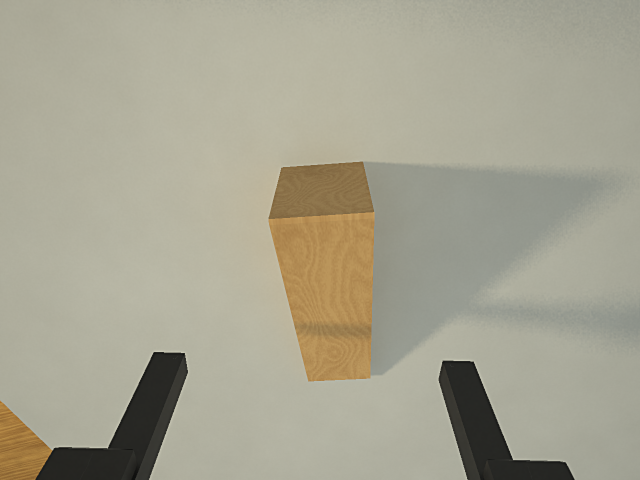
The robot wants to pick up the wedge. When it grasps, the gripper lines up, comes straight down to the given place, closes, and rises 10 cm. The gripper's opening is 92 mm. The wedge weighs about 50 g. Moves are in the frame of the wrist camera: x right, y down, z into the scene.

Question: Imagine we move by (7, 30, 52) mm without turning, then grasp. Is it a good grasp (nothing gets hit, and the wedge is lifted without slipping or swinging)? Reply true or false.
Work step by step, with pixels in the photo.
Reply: Open fingertips: (233, 394) and (424, 400)
Their height above the table: 14 mm
Way in: clear.
Between the pads: nothing. They close 9 mm short of it.
Answer: false
